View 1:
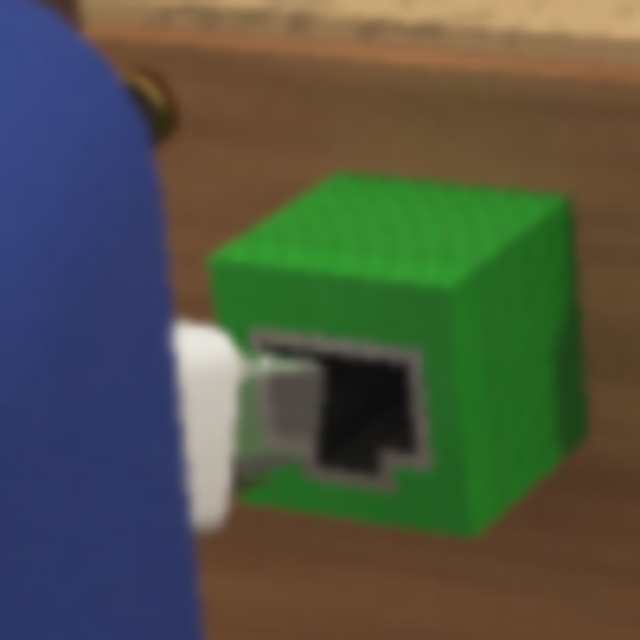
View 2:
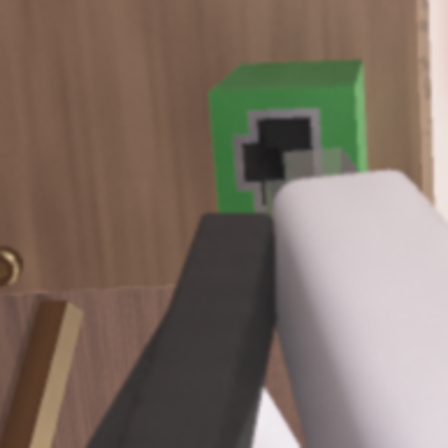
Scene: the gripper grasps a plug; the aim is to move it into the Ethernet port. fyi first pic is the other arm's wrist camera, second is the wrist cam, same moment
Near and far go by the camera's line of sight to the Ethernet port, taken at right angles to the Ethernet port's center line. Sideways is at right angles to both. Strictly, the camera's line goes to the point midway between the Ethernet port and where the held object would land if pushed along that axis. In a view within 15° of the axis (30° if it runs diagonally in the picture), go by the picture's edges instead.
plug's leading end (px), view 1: (249, 399)
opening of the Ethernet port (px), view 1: (340, 399)
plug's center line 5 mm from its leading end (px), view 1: (211, 404)
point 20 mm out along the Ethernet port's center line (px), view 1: (192, 511)
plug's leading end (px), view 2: (313, 196)
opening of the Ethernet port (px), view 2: (286, 161)
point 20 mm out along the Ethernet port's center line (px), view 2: (256, 224)
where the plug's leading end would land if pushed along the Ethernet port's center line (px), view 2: (323, 161)
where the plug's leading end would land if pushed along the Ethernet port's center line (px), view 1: (337, 335)

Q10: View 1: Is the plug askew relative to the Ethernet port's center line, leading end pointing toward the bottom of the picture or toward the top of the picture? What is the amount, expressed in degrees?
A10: down, 14 deg

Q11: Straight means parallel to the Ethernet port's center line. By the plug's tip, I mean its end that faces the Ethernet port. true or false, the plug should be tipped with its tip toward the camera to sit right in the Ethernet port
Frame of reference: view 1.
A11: true

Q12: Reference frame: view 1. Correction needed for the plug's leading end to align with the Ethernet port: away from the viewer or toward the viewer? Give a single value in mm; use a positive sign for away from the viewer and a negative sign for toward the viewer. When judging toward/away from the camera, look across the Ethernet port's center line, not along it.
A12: +3.3

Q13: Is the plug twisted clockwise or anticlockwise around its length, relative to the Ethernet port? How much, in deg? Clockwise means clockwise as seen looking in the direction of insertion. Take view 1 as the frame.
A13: clockwise, 3 deg

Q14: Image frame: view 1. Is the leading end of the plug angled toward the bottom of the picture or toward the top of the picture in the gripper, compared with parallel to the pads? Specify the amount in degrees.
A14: down, 18 deg
